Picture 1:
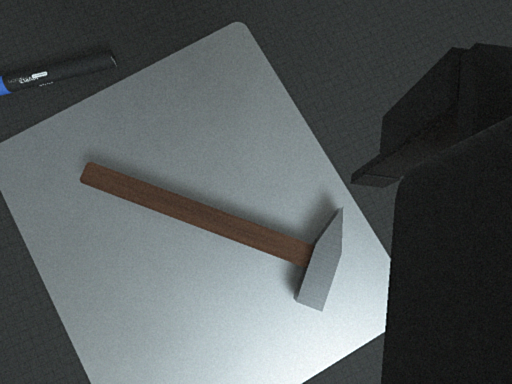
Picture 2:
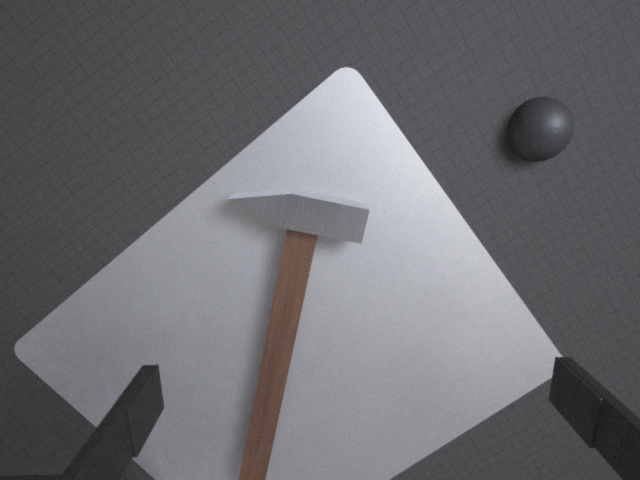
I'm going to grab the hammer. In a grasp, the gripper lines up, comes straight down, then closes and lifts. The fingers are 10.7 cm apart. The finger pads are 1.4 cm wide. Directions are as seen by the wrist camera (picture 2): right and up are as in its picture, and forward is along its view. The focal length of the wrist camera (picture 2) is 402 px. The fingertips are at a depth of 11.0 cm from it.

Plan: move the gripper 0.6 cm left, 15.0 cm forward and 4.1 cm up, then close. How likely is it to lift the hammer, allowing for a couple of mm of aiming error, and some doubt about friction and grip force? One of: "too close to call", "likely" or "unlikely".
too close to call
